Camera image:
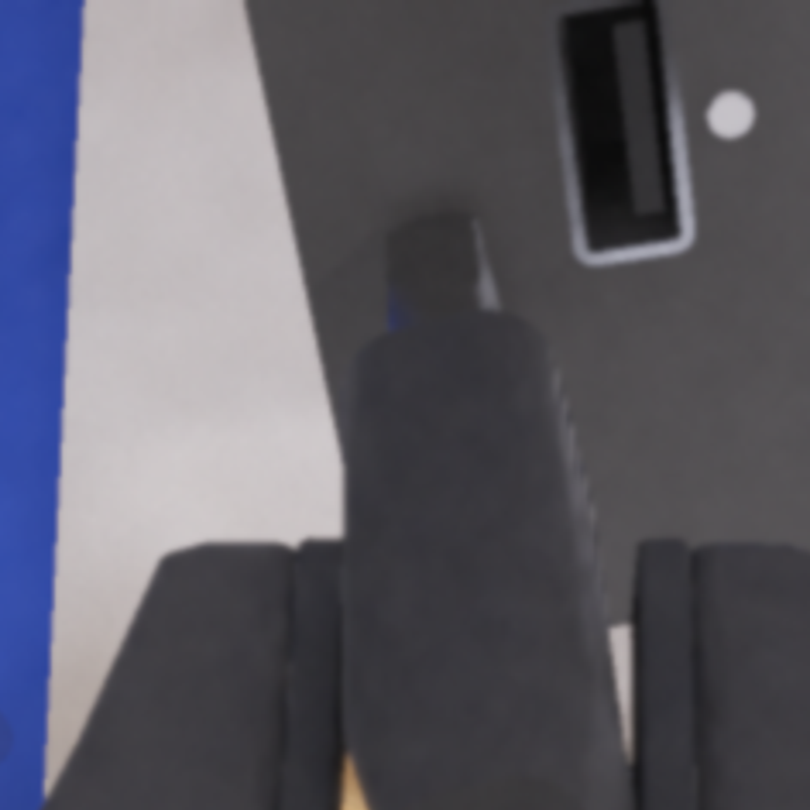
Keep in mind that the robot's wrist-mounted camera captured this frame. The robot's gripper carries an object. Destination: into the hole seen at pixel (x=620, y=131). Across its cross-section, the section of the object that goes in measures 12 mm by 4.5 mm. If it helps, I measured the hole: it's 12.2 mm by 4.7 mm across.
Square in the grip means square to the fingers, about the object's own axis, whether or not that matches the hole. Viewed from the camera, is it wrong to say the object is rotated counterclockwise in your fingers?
No
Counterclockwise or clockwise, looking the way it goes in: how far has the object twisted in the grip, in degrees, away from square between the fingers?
counterclockwise, 15 degrees
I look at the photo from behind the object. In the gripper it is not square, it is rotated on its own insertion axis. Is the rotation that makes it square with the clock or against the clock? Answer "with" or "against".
with
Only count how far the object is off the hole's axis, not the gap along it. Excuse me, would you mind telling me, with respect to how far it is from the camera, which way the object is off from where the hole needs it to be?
Too far from the camera
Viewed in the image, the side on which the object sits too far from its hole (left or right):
Left
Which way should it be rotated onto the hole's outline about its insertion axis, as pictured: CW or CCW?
CW
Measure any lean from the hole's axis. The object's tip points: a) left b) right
a
